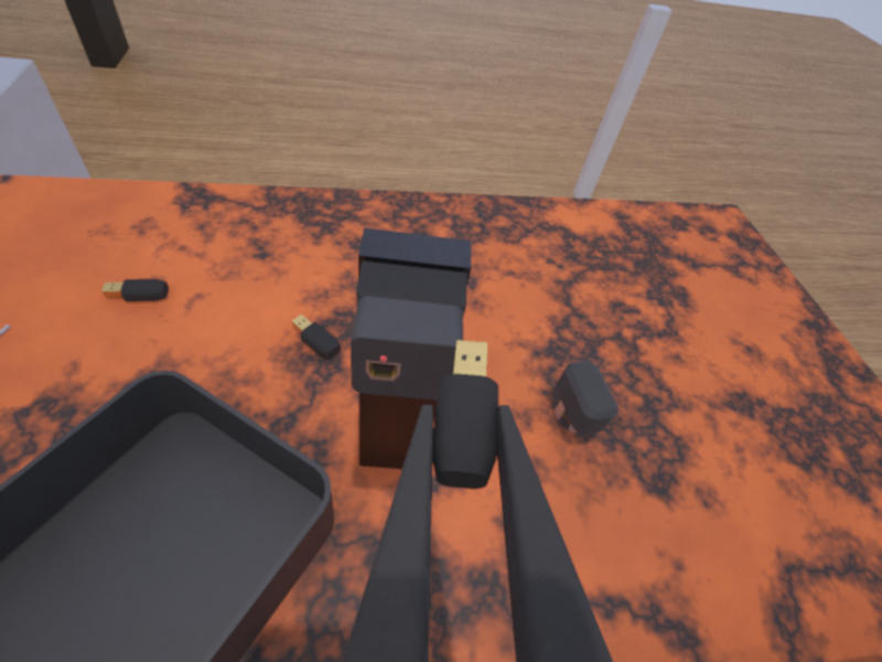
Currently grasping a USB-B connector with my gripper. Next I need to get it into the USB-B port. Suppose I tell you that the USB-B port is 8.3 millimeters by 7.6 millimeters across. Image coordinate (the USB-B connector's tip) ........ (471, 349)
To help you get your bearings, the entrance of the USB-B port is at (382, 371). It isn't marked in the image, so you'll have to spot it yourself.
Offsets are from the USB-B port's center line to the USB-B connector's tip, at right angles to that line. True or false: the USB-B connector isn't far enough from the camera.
True
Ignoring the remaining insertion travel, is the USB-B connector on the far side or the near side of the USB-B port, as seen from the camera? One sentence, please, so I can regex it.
It is on the near side.
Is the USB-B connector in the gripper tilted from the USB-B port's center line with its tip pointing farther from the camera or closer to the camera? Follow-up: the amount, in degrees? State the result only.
0.5° farther
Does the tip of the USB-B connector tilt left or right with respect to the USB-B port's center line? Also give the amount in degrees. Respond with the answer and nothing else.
4.3° right
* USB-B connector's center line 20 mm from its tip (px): (466, 414)
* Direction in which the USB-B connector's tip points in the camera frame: [0.10, -0.76, 0.65]
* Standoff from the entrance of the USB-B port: 2.8 mm
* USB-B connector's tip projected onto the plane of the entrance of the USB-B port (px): (471, 341)
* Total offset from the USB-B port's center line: 29.8 mm
